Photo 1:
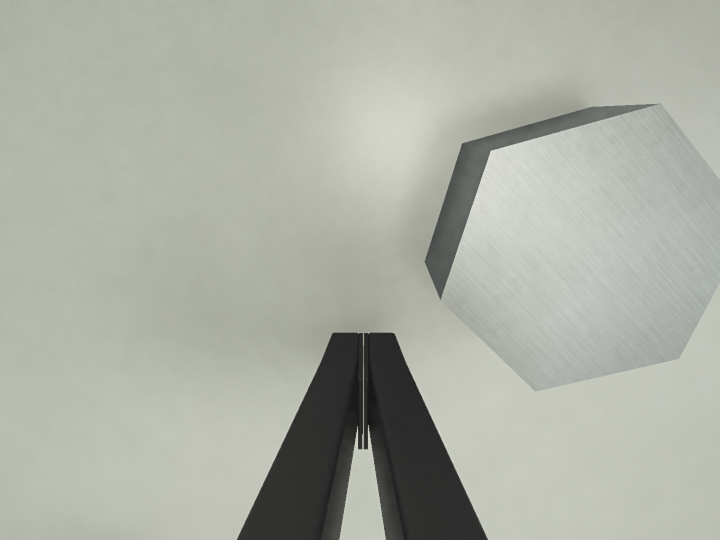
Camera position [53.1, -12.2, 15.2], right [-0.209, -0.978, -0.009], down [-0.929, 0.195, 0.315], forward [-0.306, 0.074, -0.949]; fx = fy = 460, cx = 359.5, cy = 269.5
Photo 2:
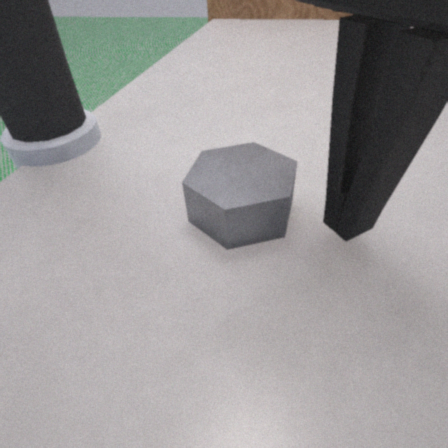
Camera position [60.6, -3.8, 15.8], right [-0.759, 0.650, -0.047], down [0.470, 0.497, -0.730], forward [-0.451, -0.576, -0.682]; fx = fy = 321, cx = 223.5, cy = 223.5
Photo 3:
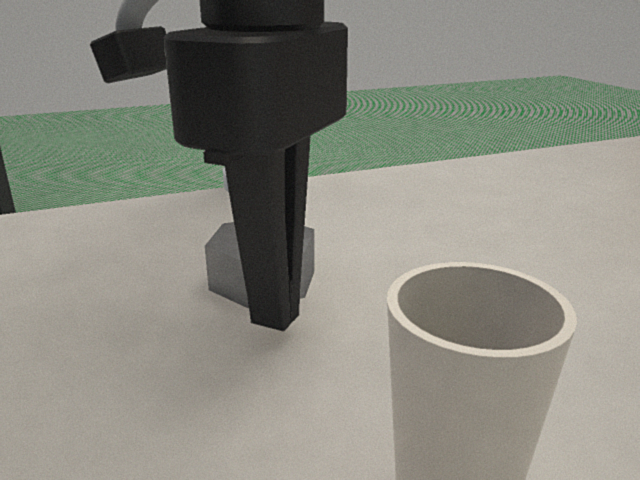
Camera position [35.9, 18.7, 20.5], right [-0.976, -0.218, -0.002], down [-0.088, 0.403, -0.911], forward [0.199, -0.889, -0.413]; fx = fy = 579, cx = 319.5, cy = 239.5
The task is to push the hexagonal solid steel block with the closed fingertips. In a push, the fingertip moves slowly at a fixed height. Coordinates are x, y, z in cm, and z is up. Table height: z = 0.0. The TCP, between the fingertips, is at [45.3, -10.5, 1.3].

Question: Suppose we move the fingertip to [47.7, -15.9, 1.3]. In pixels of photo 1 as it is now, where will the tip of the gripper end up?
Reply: [513, 266]

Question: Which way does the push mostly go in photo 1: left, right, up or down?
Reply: right

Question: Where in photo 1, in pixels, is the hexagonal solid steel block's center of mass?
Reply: [564, 244]

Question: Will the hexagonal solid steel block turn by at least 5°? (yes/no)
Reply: no
